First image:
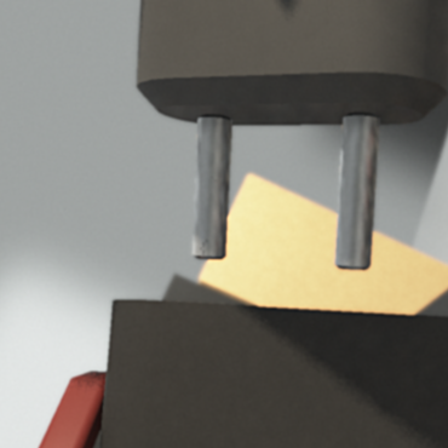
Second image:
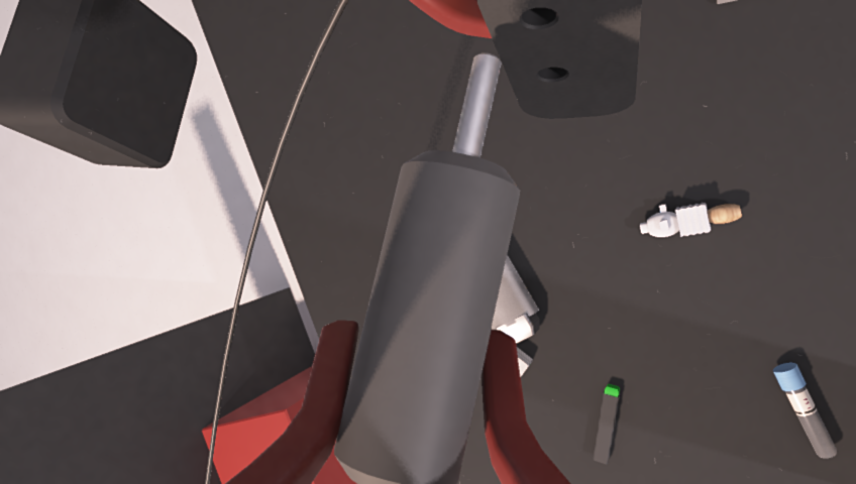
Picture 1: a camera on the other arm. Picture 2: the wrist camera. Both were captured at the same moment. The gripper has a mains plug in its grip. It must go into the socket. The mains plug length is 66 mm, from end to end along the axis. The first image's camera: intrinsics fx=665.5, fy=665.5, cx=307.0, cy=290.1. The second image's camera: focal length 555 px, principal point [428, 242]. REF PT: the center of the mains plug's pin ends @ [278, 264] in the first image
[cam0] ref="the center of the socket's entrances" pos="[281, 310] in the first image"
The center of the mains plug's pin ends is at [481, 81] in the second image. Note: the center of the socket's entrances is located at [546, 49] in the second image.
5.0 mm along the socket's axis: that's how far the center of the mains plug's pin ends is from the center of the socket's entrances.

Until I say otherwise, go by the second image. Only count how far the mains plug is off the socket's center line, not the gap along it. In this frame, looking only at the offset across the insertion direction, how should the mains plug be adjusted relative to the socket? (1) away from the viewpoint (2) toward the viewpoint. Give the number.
2
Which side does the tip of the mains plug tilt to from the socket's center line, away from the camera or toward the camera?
Toward
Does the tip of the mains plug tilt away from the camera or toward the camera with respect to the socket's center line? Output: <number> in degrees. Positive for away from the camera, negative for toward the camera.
-1.9
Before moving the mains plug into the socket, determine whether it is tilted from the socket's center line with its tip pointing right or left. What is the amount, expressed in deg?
Right, 9.7°
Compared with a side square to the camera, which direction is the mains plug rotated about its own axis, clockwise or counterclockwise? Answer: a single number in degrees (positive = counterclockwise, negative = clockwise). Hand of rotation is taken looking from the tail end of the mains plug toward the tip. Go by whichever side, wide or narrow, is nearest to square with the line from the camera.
-0.8
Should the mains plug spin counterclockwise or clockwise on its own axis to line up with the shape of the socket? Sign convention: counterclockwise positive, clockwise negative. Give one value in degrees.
19.6
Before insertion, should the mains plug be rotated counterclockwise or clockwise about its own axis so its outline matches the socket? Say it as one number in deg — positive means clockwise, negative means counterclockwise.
-19.6
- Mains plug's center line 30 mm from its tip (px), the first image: [291, 12]
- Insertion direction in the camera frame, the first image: [-0.06, 0.99, -0.09]
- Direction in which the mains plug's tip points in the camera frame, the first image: [-0.06, 1.00, 0.08]
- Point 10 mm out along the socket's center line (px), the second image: [544, 104]
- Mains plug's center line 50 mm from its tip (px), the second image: [417, 365]
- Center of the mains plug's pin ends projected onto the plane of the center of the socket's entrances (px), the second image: [483, 55]
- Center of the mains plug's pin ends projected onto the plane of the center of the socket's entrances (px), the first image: [275, 305]
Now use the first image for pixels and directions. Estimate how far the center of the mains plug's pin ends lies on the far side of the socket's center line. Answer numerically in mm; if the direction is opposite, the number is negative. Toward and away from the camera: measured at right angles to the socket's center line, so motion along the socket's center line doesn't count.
-10.9
